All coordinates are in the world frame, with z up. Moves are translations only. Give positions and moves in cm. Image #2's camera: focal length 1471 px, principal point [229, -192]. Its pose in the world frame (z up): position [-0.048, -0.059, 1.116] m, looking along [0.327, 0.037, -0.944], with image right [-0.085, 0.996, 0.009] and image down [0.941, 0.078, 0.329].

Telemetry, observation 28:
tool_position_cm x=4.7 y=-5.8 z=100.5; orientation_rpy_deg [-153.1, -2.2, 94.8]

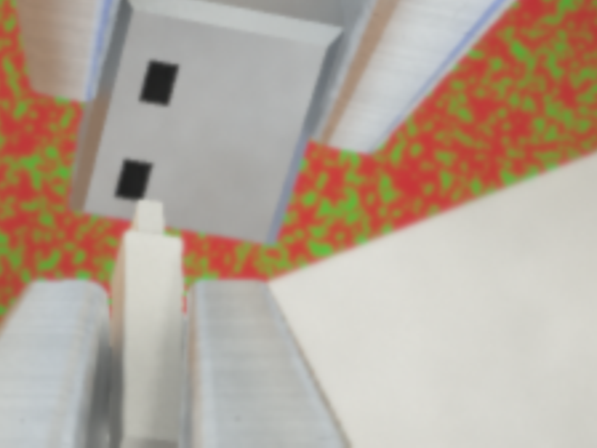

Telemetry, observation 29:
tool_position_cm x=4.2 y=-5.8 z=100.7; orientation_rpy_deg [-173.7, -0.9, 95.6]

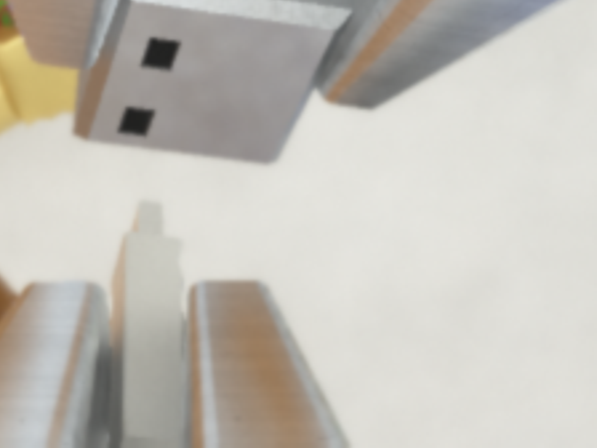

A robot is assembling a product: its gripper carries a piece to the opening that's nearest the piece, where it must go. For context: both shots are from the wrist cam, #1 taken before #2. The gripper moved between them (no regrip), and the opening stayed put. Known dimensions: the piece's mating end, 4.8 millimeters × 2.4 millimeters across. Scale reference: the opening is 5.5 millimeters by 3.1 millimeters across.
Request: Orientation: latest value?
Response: [-173.7, -0.9, 95.6]
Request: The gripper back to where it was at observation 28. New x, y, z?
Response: x=4.7 y=-5.8 z=100.5
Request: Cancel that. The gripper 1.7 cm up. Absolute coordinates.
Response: x=4.2 y=-5.8 z=102.4
